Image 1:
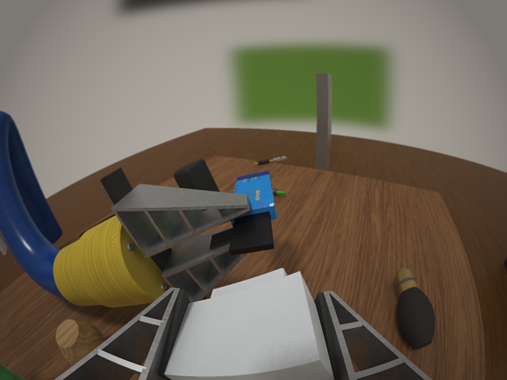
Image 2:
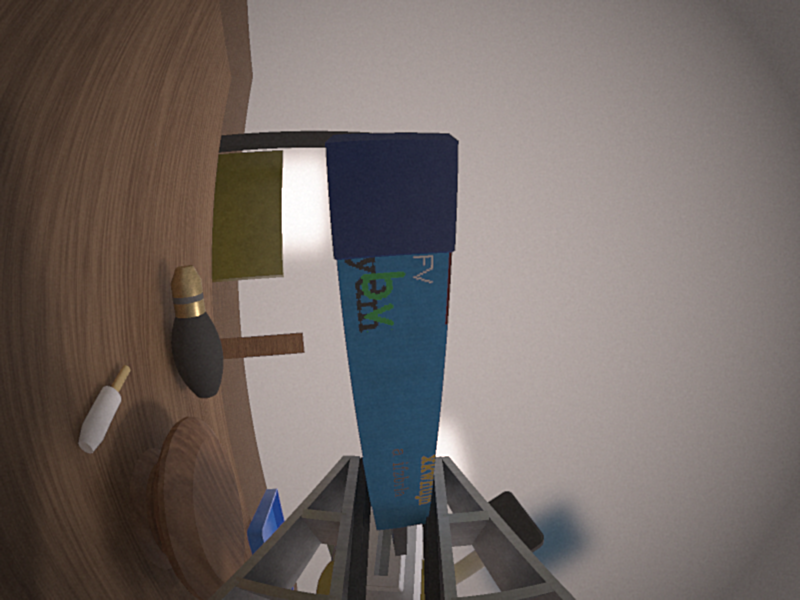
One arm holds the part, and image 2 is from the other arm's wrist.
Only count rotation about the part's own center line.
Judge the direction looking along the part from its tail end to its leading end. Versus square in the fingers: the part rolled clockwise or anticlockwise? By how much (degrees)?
25.9° anticlockwise
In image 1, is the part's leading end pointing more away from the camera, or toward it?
Away
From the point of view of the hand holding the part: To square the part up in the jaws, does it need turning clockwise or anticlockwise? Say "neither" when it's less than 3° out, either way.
Clockwise
